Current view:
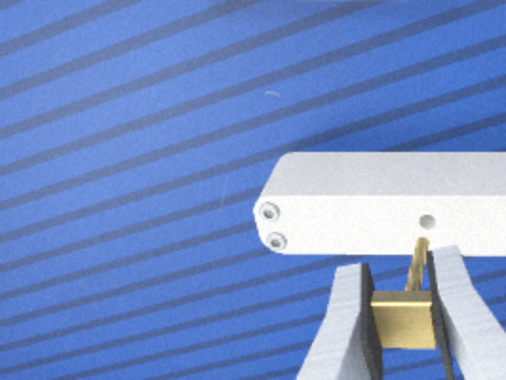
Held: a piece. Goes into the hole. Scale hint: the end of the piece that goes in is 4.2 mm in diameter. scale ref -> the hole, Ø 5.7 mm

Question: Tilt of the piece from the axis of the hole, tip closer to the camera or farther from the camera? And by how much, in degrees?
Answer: closer, 1°

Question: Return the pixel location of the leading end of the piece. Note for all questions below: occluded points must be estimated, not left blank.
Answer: (423, 241)

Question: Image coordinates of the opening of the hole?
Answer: (427, 222)

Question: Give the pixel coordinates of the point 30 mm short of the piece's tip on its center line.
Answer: (409, 305)

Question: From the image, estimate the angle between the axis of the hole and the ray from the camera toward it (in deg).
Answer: 34°

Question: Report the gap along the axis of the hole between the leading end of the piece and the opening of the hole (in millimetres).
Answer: 11.6 mm

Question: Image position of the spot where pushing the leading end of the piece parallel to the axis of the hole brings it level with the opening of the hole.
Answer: (427, 220)

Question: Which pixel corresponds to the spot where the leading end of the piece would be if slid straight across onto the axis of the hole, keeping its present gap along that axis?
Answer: (423, 243)

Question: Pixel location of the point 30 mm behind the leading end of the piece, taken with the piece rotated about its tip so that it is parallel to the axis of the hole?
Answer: (410, 303)
